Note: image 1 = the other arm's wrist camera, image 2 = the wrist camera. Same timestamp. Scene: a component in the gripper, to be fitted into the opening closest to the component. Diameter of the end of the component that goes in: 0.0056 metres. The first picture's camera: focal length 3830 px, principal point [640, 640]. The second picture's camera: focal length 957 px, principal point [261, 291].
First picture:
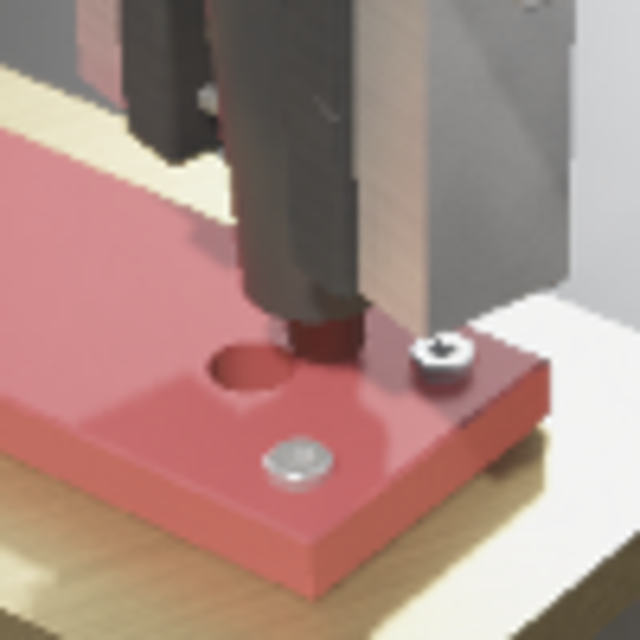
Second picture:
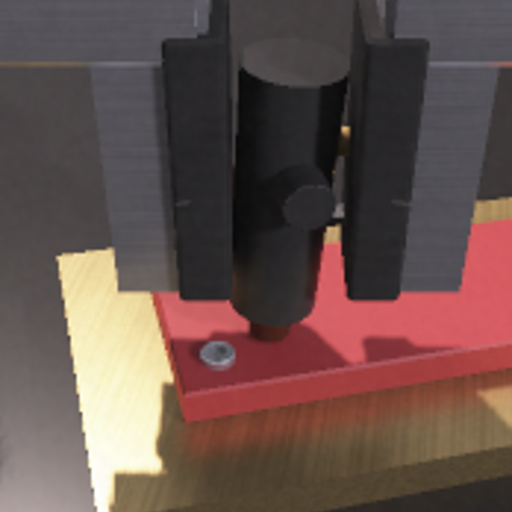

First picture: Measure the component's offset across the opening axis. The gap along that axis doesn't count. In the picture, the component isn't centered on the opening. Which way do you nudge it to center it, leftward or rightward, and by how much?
Leftward, 5.4 mm

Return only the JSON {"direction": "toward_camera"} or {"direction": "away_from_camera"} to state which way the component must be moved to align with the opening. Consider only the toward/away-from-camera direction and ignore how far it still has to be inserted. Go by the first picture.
{"direction": "toward_camera"}

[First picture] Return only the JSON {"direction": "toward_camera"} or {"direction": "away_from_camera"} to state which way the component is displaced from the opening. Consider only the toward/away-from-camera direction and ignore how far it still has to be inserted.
{"direction": "away_from_camera"}
